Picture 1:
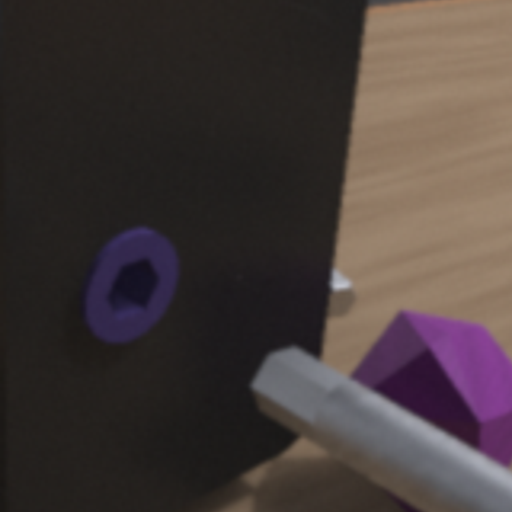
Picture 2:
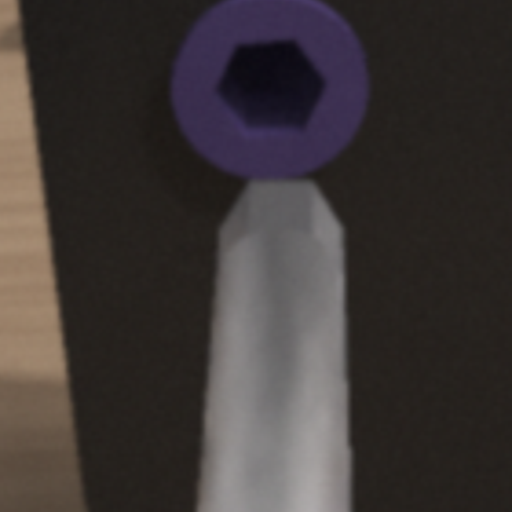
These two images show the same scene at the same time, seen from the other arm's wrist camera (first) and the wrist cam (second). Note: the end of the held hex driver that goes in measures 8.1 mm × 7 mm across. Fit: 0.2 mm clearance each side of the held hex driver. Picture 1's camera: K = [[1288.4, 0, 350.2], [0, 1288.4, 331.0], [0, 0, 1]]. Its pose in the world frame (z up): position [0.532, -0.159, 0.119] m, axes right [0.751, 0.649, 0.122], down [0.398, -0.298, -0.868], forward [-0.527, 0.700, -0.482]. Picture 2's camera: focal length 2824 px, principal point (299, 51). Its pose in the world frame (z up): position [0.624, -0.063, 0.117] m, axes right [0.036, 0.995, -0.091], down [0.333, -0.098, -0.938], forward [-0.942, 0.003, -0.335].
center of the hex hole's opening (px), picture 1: (133, 288)
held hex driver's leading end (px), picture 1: (274, 376)
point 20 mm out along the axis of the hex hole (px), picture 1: (249, 355)
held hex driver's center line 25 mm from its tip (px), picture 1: (444, 478)
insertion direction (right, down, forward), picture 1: [-0.75, -0.40, 0.53]
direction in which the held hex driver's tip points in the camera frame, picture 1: [-0.73, -0.40, 0.56]
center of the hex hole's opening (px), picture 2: (270, 88)
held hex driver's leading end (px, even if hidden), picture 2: (281, 226)
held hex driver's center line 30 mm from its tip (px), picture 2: (276, 430)
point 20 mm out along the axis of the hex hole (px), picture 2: (277, 191)
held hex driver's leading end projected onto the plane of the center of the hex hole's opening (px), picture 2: (271, 100)
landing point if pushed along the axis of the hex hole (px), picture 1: (133, 295)
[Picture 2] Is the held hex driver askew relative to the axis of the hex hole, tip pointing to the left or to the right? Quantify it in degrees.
right, 2.2°
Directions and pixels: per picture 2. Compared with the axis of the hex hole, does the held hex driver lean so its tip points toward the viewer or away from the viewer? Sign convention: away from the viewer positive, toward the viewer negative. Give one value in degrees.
+0.8
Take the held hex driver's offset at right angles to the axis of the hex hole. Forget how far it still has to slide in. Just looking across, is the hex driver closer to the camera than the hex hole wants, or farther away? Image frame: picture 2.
farther away
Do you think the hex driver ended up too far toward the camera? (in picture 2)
No
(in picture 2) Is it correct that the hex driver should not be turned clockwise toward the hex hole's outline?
Yes
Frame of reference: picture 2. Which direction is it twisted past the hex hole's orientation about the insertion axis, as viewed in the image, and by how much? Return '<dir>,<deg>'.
clockwise,5.2
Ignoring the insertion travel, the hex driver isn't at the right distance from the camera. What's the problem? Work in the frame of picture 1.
It's too far from the camera.
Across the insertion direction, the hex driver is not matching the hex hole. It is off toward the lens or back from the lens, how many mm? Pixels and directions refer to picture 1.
Back from the lens, 1 mm.
